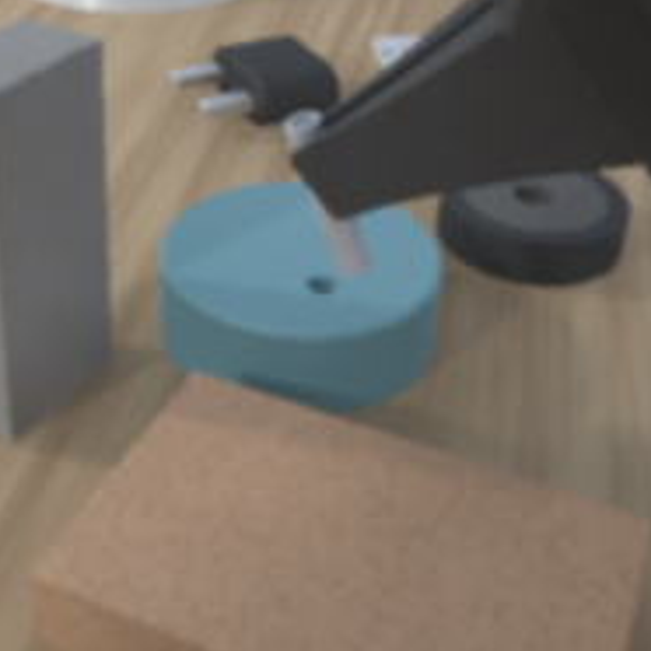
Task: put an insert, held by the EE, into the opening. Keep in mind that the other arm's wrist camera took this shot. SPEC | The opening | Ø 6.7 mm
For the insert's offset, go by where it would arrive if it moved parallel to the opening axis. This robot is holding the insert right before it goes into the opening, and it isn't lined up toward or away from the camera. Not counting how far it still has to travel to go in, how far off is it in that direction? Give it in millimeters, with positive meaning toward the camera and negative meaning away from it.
+20.7 mm
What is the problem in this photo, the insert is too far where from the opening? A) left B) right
B
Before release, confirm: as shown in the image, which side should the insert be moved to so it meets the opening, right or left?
Left
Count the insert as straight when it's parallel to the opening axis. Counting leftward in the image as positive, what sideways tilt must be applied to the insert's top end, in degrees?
-21°
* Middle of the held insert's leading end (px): (355, 265)
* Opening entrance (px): (321, 284)
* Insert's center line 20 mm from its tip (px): (321, 174)
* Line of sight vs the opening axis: 56°
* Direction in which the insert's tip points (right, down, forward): [0.36, 0.83, 0.42]
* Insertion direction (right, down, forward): [0.01, 0.87, 0.49]
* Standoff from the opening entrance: 18.9 mm
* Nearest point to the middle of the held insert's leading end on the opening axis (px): (327, 206)
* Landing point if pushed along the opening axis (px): (347, 348)
